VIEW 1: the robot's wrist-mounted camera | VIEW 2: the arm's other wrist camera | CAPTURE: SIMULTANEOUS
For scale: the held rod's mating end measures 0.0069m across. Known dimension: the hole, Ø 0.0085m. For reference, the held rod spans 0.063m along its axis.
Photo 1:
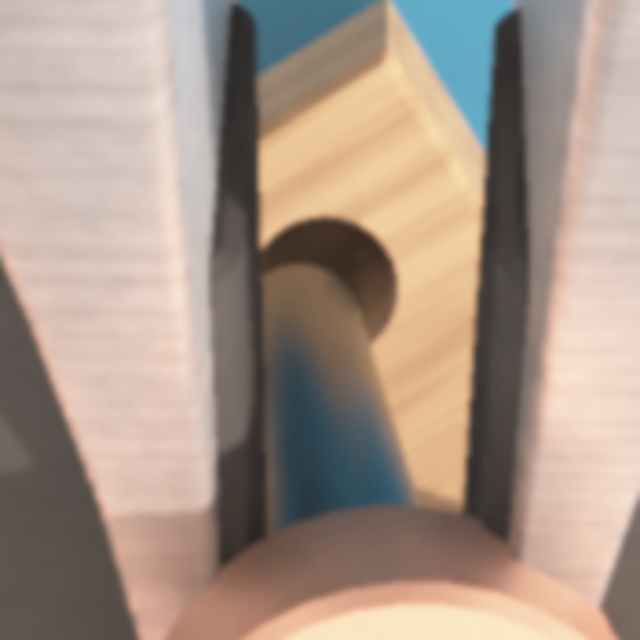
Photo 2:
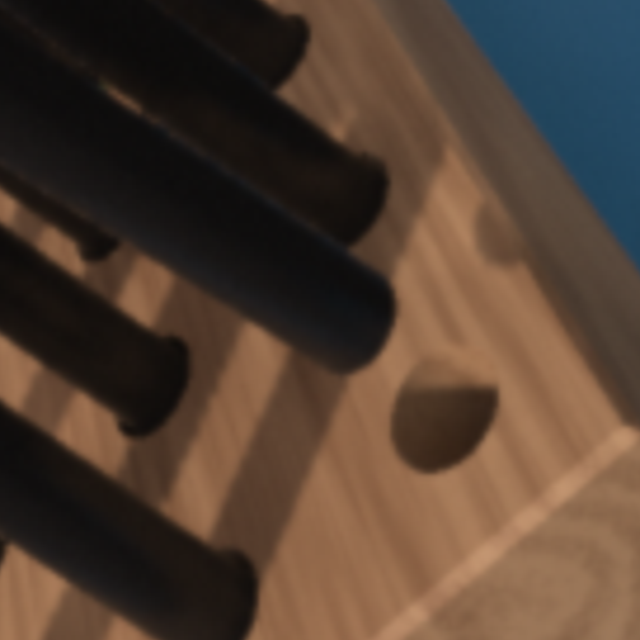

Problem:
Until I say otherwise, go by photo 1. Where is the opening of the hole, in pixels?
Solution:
(324, 288)
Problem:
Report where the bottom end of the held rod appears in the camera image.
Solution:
(298, 327)
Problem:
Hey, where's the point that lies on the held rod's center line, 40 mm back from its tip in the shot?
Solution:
(352, 582)
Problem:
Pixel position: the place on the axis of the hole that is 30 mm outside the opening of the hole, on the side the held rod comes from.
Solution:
(309, 458)
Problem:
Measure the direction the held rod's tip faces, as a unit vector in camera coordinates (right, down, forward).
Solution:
[-0.07, -0.21, 0.98]
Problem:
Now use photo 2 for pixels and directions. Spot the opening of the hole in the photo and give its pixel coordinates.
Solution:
(443, 406)
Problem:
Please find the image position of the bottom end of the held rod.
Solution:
(353, 321)
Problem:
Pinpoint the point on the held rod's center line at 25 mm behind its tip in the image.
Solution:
(45, 122)
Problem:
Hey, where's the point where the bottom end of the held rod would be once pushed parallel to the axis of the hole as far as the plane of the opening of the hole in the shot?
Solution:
(444, 388)
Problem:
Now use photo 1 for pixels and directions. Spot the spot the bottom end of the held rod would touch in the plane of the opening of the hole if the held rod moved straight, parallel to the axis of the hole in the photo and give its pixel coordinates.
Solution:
(302, 290)
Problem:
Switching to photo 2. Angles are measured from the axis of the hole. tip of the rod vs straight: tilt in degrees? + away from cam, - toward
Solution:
+4°
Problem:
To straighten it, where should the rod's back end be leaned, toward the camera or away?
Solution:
It should be leaned away from the camera.
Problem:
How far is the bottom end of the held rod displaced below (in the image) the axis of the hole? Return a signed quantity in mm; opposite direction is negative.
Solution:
-0.9
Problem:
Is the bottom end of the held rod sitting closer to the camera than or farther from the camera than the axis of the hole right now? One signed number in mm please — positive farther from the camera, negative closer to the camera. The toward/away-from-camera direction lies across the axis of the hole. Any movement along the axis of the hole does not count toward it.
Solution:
0.8
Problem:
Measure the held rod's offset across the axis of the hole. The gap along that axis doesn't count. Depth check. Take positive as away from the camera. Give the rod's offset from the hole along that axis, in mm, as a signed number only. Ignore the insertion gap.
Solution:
+0.8
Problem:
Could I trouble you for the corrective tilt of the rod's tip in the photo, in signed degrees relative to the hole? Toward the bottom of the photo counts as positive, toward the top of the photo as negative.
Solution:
+3°
